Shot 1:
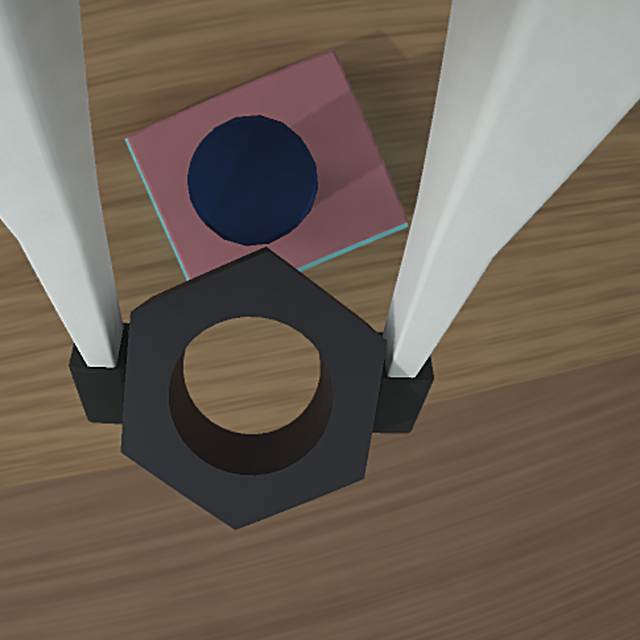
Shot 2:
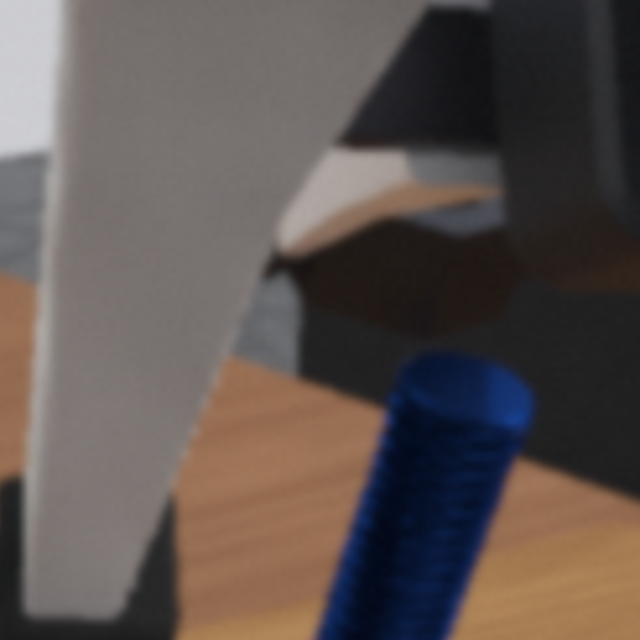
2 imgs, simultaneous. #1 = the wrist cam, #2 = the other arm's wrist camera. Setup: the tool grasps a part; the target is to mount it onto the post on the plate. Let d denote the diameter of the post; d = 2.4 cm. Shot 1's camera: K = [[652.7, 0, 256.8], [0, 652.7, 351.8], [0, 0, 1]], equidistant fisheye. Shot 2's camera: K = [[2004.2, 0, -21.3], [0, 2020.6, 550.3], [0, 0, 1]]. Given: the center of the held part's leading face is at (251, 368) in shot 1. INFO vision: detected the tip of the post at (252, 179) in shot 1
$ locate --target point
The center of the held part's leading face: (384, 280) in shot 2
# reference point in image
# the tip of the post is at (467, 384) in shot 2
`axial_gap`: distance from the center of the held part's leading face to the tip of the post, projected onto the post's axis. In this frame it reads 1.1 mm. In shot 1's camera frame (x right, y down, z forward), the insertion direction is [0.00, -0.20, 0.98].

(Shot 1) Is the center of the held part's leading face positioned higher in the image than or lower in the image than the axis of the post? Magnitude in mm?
lower, 33.9 mm
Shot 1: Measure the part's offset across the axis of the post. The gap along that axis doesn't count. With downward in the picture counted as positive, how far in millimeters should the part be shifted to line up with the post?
-33.9 mm
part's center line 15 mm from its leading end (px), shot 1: (251, 389)
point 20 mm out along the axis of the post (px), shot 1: (251, 170)
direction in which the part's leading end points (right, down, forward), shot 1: [0.00, -0.20, 0.98]
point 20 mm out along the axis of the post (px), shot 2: (504, 278)
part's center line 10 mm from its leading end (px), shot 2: (399, 229)
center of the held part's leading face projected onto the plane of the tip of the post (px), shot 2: (382, 285)
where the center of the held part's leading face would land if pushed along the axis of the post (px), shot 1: (251, 367)
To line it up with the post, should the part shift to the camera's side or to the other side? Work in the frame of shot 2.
the camera's side
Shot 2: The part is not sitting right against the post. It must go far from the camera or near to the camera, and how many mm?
Near to the camera, by 28.0 mm.
